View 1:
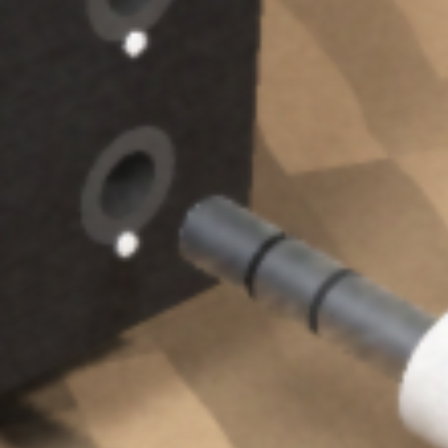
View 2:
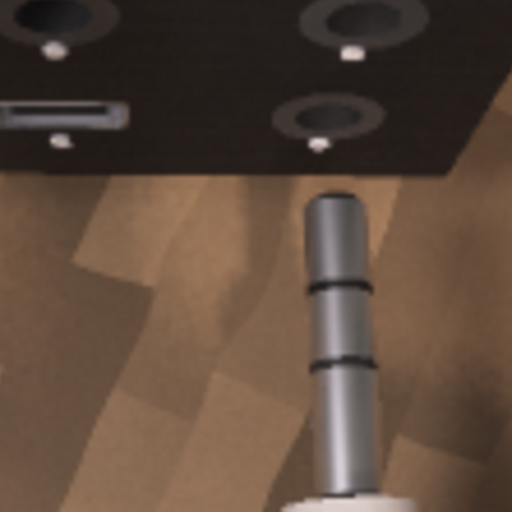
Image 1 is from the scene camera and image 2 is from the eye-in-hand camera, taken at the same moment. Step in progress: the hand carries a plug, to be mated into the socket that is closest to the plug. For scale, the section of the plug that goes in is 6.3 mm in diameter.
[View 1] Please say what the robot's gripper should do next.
It's lined up and straight, so push it straight in.
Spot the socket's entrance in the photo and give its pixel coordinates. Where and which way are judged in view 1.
[127, 185]
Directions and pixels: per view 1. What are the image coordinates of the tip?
[197, 224]
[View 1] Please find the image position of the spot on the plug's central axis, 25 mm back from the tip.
[407, 344]
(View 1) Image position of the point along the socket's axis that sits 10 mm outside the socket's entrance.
[206, 231]
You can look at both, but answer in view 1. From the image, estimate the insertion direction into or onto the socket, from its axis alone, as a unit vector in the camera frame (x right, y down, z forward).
[-0.61, -0.45, 0.65]
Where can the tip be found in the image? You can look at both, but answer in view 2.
[334, 199]
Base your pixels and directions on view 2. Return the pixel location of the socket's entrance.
[328, 117]
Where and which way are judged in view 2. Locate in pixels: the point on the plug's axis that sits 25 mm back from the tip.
[347, 453]
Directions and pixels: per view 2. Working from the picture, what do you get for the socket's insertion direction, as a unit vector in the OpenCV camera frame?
[0.00, -0.95, 0.30]
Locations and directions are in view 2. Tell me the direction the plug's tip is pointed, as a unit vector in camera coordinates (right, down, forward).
[-0.01, -0.95, 0.31]
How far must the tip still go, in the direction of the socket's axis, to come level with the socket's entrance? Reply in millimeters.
9 mm
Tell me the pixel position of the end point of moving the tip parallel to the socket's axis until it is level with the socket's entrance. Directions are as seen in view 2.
[329, 117]
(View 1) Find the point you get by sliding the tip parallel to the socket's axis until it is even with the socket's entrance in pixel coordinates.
[128, 184]
